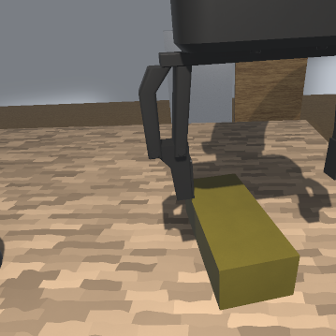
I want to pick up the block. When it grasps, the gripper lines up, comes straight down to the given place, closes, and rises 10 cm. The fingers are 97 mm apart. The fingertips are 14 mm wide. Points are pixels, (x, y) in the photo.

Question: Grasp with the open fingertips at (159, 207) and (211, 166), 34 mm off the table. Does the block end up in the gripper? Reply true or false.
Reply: false
